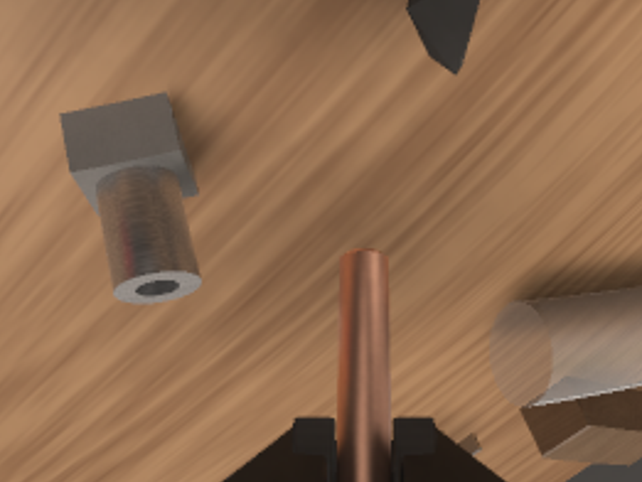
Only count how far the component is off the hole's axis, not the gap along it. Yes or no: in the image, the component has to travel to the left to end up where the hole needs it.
Yes
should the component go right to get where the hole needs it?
no
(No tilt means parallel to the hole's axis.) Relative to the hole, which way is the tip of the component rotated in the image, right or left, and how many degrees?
Right, 17 degrees
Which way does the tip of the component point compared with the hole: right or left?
Right
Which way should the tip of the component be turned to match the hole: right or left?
Left
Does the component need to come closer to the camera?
No.
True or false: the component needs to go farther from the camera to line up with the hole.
True
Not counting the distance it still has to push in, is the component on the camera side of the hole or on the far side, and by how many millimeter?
On the camera side, 23.4 mm.
